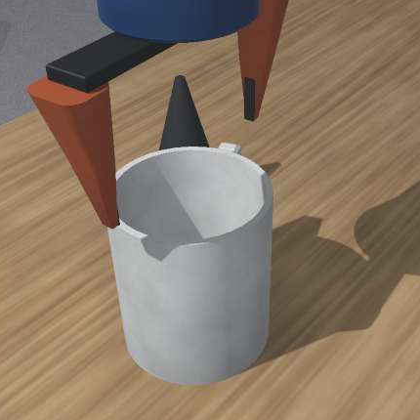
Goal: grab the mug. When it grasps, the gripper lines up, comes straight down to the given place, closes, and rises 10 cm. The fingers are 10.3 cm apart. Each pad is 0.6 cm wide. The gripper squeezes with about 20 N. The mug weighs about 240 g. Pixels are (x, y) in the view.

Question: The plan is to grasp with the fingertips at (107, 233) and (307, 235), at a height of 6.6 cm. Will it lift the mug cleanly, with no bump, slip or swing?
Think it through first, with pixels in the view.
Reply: Way in: clear.
The fingers overlap it by 3.0 cm from their tips.
Width at the pads: 8.1 cm
Once gripped, the pads press on it head-on.
Weight: about 240 g
Center of mass: (197, 267), 0.3 cm horizontally from the middle of where it's gripped
The pads can hold that.
Answer: Yes
